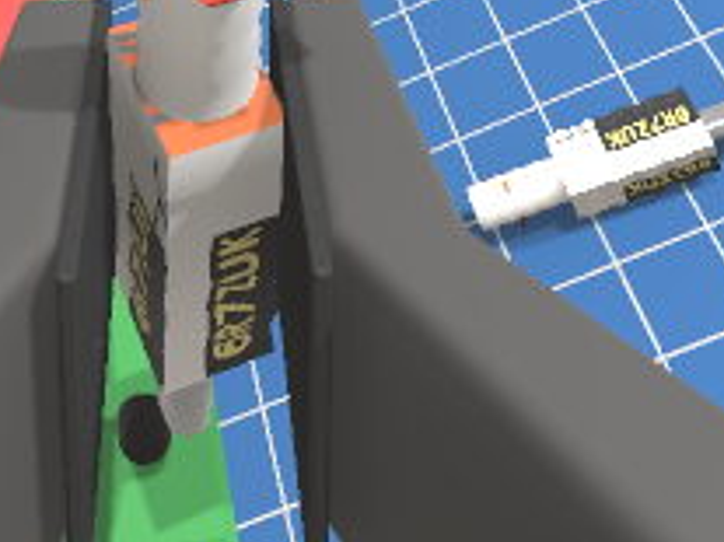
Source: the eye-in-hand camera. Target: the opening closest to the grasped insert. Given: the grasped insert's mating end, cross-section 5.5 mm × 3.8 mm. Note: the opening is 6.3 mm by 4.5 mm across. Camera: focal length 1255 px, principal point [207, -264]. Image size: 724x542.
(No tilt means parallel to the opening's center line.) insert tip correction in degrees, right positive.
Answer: 2.0

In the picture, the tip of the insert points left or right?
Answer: left

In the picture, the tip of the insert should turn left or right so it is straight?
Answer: right

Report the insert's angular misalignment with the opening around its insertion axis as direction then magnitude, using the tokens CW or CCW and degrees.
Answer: CCW 13.6

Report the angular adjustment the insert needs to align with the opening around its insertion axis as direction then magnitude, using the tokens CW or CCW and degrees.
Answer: CW 13.6

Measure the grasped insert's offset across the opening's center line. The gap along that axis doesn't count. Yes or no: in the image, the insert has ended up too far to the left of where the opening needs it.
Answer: No

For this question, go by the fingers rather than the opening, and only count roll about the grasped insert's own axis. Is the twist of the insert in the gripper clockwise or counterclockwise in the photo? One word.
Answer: counterclockwise

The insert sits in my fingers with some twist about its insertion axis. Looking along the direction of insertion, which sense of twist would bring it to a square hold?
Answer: Clockwise

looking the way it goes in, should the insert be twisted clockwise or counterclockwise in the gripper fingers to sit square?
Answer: clockwise

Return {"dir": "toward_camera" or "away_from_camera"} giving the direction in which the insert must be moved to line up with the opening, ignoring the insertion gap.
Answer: {"dir": "away_from_camera"}

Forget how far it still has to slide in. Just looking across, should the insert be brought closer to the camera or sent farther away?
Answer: farther away

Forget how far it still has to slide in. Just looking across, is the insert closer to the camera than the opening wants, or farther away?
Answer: closer
